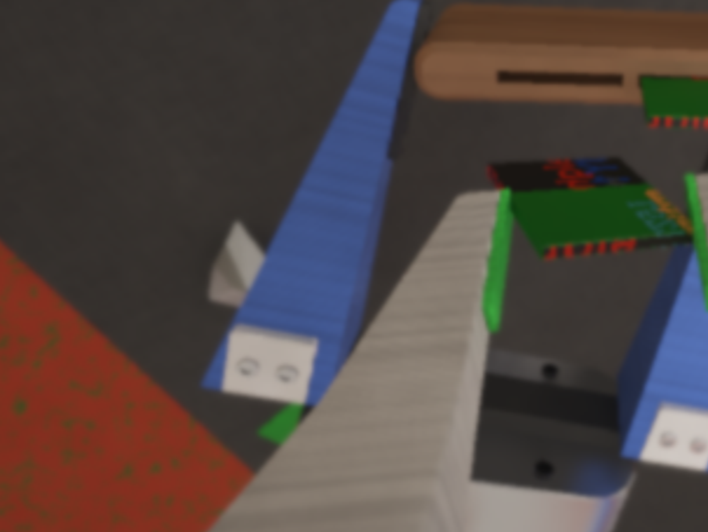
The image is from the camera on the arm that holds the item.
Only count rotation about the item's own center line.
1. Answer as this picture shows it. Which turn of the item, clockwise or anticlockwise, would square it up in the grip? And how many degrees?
11 degrees anticlockwise

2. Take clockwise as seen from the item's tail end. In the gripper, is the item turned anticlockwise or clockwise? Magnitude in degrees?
11 degrees clockwise
